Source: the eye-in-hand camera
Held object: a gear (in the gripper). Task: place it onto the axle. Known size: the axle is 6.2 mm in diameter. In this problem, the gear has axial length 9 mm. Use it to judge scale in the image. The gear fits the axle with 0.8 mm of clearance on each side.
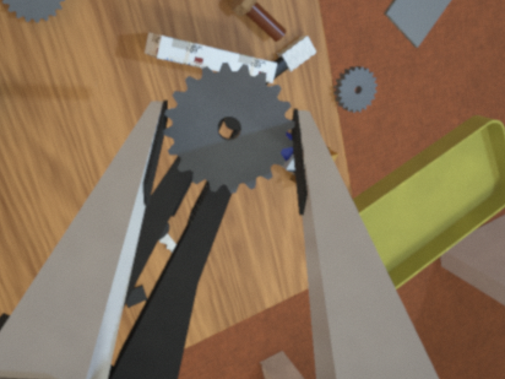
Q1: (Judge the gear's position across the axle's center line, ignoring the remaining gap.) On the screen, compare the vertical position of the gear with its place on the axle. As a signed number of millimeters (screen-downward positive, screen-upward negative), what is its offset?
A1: +1 mm
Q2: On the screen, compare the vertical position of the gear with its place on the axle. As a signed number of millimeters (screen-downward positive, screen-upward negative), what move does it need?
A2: -1 mm
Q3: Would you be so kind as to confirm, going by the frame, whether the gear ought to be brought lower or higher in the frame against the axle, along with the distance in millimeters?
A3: Higher, 1 mm
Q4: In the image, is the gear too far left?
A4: Yes
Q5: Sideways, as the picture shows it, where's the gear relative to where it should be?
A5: Too far left
